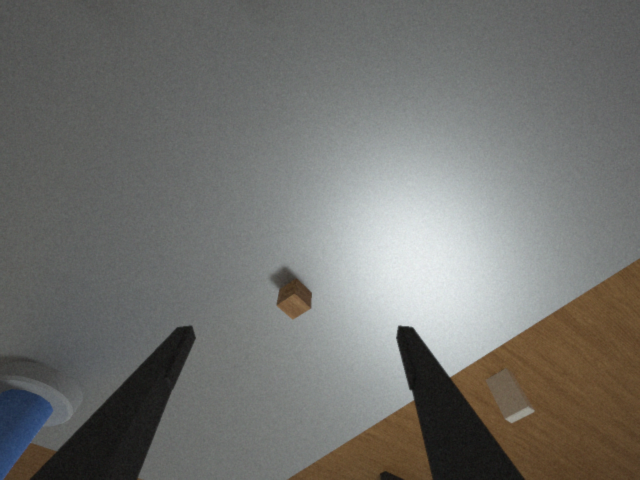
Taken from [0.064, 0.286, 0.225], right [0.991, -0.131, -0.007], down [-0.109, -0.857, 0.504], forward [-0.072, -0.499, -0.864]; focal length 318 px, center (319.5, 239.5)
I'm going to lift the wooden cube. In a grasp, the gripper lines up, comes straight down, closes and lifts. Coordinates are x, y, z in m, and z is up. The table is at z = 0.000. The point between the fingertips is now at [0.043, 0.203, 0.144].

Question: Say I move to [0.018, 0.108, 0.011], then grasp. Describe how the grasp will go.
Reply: It's held firmly, and lifts cleanly.

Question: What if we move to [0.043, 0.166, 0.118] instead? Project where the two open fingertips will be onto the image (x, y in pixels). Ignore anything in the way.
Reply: [238, 346] and [386, 346]

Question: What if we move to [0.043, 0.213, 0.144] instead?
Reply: [185, 312] and [396, 311]

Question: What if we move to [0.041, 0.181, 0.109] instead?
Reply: [229, 310] and [377, 310]

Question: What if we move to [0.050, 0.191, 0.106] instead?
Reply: [245, 288] and [396, 287]

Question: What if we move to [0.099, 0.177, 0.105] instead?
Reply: [349, 300] and [497, 300]

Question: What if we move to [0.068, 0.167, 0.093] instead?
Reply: [291, 305] and [424, 304]

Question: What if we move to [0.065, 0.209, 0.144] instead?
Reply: [249, 312] and [460, 312]

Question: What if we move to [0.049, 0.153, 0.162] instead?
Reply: [235, 459] and [423, 460]
